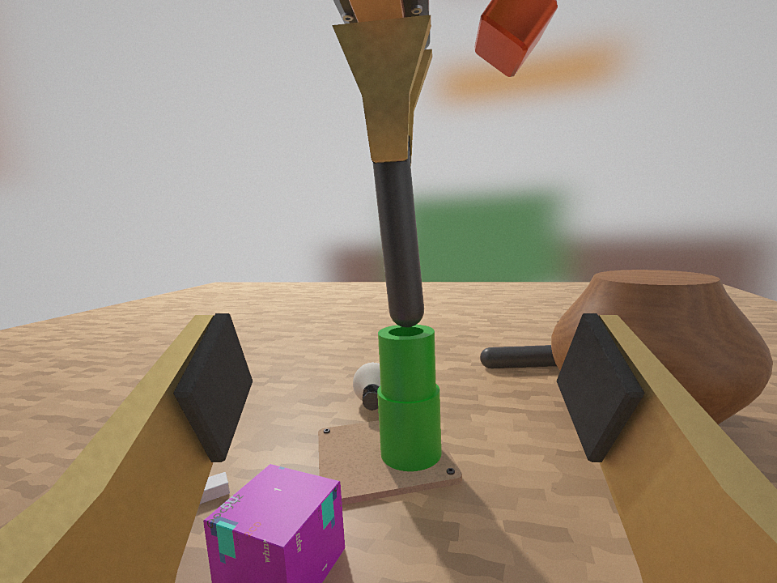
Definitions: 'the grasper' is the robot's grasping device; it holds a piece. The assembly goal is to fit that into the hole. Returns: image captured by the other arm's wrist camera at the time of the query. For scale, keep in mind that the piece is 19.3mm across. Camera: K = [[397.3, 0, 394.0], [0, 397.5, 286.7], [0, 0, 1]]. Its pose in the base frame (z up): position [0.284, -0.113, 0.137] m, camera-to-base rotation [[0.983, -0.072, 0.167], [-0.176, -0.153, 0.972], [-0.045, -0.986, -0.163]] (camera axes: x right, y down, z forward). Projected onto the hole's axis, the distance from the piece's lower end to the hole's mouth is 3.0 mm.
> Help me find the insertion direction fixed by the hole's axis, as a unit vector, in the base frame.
[0.00, 0.00, -1.00]
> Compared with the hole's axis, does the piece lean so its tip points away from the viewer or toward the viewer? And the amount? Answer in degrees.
0°
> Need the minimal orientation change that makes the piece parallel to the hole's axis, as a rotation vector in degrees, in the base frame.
[1, 3, 0]
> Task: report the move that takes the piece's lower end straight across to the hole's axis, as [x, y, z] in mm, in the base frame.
[-1.1, 1.6, 0.0]
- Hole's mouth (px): (406, 331)
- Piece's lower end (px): (408, 326)
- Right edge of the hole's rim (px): (423, 330)
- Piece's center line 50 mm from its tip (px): (398, 235)
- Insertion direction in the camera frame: [0.04, 0.99, 0.16]
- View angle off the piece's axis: 75°
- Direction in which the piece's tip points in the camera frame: [0.10, 0.98, 0.16]
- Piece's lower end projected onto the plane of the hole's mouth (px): (408, 332)
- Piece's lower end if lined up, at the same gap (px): (405, 326)
